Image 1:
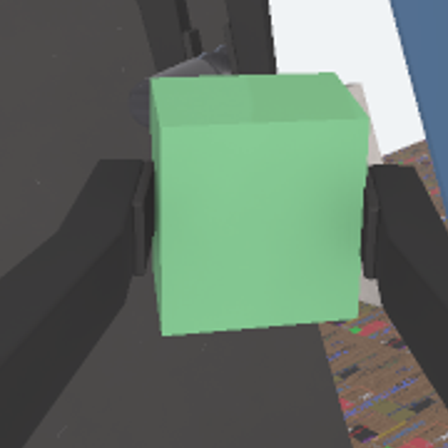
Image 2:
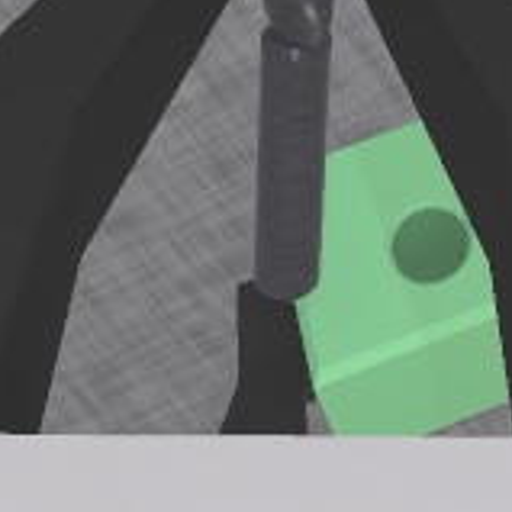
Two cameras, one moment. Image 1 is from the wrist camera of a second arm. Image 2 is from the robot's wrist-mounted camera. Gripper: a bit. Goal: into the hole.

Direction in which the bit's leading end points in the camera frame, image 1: [-0.09, 0.10, -0.99]
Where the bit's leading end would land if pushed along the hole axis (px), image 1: (155, 125)
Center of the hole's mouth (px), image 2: (429, 240)
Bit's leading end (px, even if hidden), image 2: (286, 279)
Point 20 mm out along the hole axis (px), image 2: (408, 172)
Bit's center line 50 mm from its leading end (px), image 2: (297, 13)
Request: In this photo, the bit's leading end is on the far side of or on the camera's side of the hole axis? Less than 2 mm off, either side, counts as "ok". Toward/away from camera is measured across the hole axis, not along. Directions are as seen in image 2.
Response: Camera's side
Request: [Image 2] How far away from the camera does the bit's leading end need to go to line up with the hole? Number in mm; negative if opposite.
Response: 3.5
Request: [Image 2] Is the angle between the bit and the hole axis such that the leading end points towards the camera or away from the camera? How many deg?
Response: Towards, 10.9°
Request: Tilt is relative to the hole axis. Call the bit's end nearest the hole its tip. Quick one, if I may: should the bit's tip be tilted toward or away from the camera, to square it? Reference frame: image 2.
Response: Away
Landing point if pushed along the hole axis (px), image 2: (303, 319)
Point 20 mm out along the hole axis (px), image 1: (256, 110)
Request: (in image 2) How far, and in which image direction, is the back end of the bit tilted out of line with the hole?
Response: 18.6° to the right
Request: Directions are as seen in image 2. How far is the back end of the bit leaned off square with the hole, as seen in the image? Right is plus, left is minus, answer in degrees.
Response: 18.6°
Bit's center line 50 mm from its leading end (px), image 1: (199, 77)
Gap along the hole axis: 12.3 mm
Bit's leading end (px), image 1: (151, 104)
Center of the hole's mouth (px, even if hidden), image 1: (272, 143)
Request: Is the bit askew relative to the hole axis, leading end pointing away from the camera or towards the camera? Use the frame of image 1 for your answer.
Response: Towards
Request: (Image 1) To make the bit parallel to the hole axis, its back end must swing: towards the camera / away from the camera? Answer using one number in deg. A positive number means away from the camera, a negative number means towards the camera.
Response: -17.0
